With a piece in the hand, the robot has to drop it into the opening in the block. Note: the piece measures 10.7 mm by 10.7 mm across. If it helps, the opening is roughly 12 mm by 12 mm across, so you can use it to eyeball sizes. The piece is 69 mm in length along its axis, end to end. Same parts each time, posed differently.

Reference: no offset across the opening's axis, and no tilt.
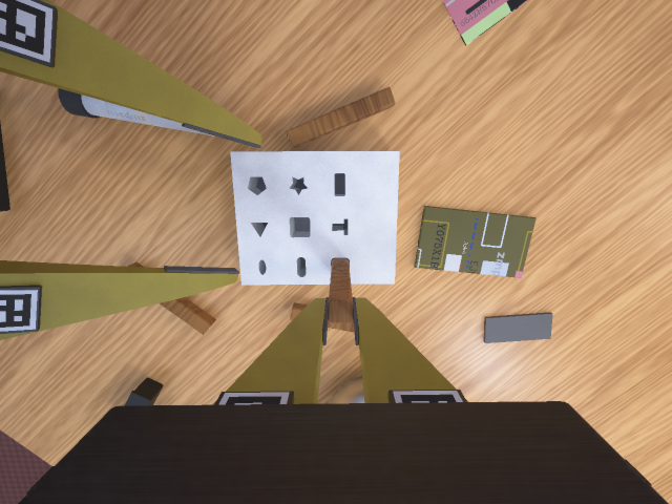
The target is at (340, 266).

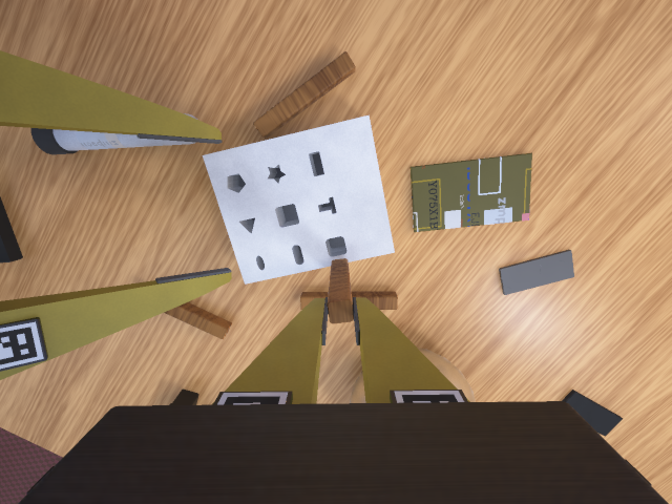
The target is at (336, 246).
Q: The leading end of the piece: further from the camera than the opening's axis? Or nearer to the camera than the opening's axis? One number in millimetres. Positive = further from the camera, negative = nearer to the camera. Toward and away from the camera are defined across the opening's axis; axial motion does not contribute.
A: 13.1
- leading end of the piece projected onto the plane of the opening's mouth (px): (340, 266)
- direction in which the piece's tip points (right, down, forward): [-0.01, -0.24, 0.97]

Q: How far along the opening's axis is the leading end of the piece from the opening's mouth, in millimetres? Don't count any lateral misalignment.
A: Unclear from nearly end-on: probably 0 to 13 mm. A side view would settle it.

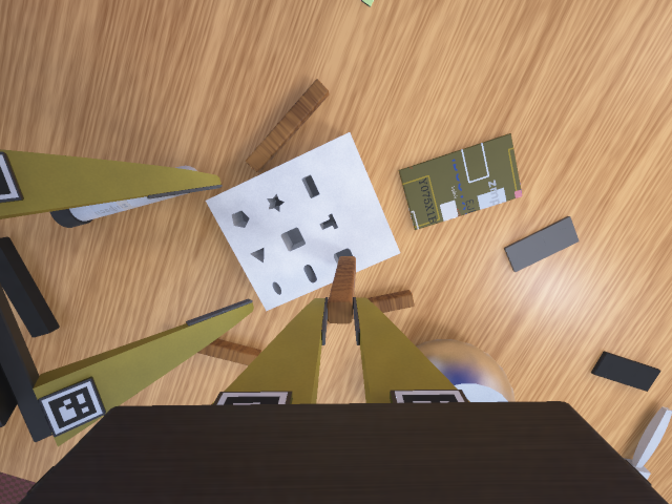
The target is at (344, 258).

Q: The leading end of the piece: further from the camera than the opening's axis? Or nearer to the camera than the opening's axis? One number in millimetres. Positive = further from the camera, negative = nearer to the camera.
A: 1.4
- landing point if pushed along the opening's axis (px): (347, 260)
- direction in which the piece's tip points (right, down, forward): [0.06, -0.27, 0.96]

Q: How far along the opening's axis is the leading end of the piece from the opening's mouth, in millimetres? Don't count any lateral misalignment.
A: Unclear at this size: probably 0 to 21 mm. A closer look would help.

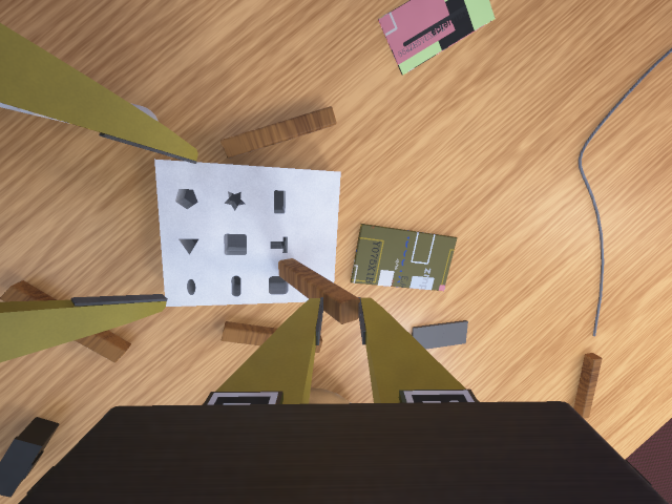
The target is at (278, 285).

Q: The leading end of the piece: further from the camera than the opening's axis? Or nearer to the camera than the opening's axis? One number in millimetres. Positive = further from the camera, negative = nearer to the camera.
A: -11.3
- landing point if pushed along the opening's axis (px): (286, 266)
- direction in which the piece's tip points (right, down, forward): [-0.55, -0.24, 0.80]
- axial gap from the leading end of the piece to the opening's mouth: 2.2 mm

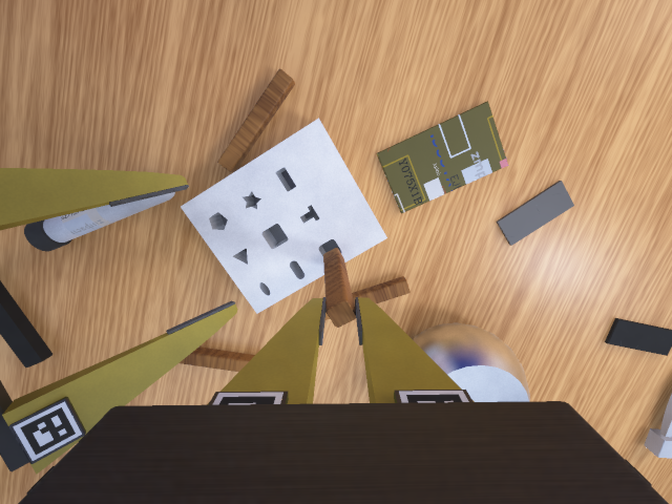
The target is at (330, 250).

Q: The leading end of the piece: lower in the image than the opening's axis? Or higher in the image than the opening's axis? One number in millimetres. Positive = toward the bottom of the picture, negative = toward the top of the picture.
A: 4.0
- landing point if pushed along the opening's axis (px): (333, 256)
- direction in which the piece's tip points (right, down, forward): [-0.08, -0.34, 0.94]

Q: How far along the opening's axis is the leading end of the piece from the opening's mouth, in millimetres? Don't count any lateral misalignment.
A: Unclear from nearly end-on: probably 0 to 15 mm. A side view would settle it.

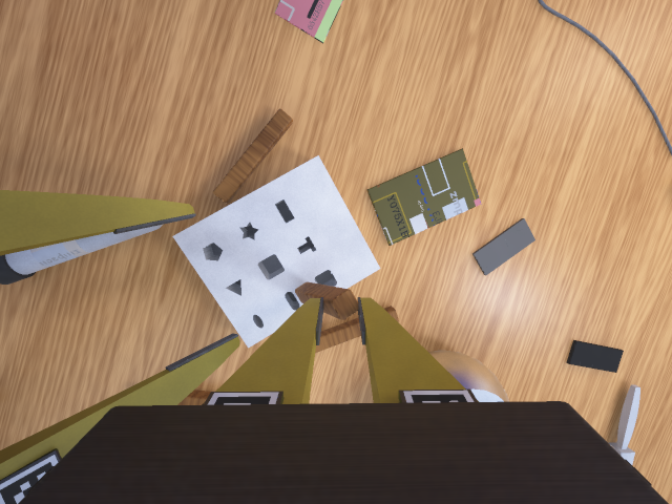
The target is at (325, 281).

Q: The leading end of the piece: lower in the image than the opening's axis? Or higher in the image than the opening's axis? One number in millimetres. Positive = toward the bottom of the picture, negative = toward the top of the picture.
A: 6.1
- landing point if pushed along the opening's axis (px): (304, 291)
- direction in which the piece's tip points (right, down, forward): [-0.37, 0.04, 0.93]

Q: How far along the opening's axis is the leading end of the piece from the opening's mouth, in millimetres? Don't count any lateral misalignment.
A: Unclear from nearly end-on: probably 0 to 17 mm. A side view would settle it.

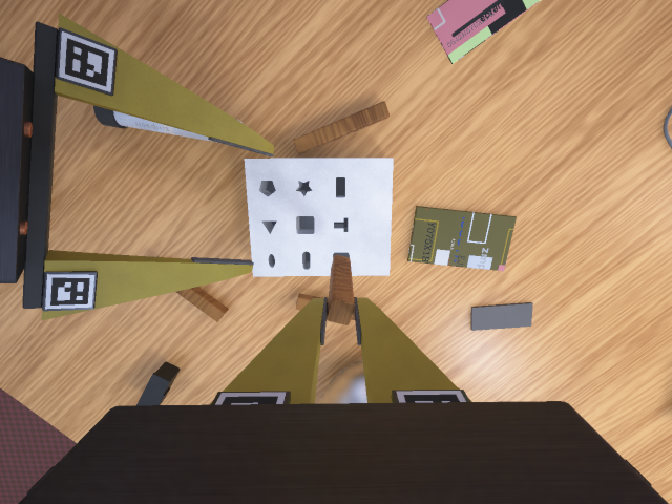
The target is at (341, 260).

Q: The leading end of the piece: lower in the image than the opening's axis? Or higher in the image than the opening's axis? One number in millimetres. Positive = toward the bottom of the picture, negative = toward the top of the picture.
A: -4.7
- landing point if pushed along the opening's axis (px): (340, 254)
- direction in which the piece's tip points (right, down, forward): [-0.01, -0.27, 0.96]

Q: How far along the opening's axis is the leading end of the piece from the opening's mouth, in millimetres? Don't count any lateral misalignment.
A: Unclear at this size: probably 16 to 40 mm. A closer look would help.

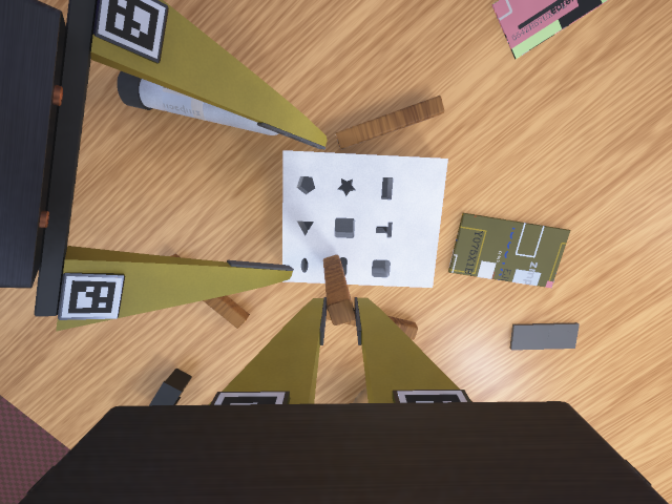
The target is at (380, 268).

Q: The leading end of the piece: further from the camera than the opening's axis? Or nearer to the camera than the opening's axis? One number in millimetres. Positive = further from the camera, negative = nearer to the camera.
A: -10.3
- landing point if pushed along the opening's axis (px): (333, 262)
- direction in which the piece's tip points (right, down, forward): [-0.09, -0.27, 0.96]
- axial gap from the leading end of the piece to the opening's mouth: 3.7 mm
